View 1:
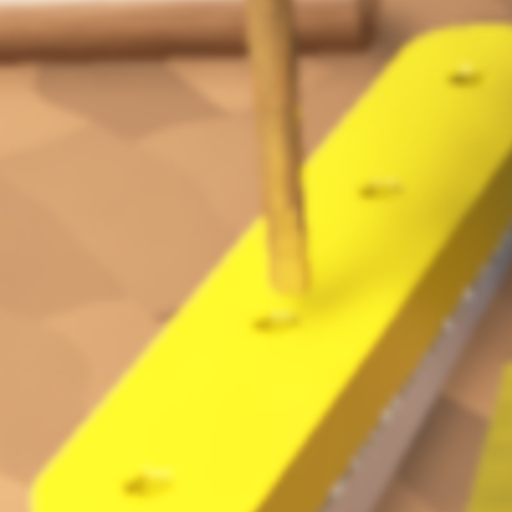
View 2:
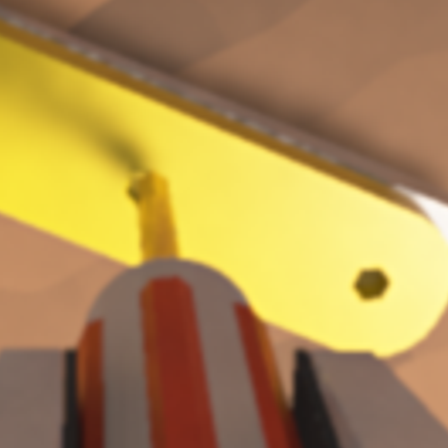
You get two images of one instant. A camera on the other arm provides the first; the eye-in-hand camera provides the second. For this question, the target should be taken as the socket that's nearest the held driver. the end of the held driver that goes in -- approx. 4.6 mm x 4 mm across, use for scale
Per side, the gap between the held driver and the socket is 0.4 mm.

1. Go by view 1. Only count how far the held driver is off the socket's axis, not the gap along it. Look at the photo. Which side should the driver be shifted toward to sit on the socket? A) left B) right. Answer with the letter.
A

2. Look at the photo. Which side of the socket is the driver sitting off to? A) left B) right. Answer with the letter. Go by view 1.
B

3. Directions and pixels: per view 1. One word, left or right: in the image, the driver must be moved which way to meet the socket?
left

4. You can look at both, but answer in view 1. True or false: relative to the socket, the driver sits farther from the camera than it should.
False

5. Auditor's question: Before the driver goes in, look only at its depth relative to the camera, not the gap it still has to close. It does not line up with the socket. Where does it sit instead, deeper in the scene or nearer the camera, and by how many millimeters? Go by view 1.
Nearer the camera, 0.7 mm

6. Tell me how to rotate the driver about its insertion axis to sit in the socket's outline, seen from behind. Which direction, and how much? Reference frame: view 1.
Clockwise, 23 degrees

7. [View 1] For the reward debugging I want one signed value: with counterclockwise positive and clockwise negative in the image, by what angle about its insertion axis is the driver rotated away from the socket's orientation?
23°
